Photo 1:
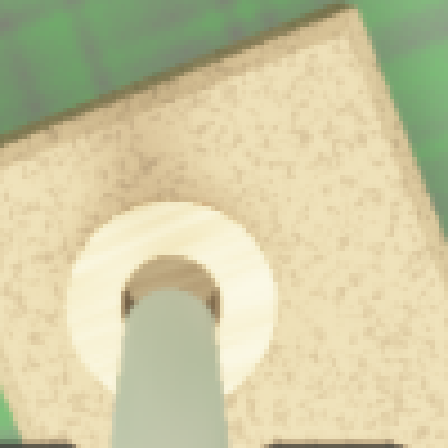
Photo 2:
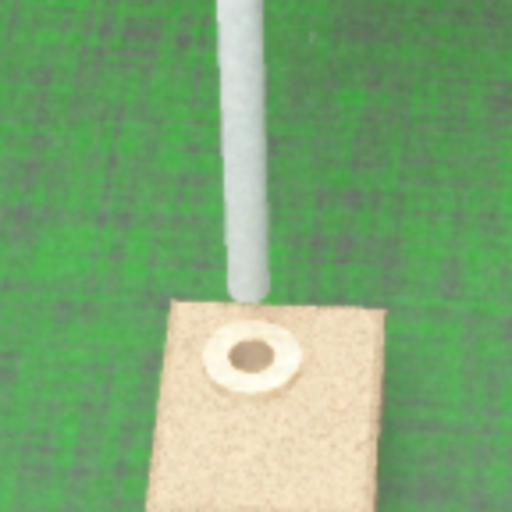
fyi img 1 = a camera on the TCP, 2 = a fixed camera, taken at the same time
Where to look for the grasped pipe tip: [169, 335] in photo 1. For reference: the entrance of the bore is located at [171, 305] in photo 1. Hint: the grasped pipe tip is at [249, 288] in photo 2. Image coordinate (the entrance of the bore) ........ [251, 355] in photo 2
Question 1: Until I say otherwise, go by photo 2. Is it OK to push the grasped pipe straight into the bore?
Yes. It's lined up and straight, so slide it straight in.
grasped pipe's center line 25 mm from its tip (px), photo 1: [169, 380]
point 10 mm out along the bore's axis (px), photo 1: [171, 319]
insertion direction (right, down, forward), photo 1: [0.03, -0.14, 0.99]
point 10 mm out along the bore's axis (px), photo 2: [250, 322]
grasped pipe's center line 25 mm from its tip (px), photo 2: [246, 199]
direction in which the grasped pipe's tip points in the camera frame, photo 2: [0.00, 0.69, 0.73]
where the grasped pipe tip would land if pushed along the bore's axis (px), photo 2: [251, 356]
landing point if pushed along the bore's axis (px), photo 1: [169, 306]
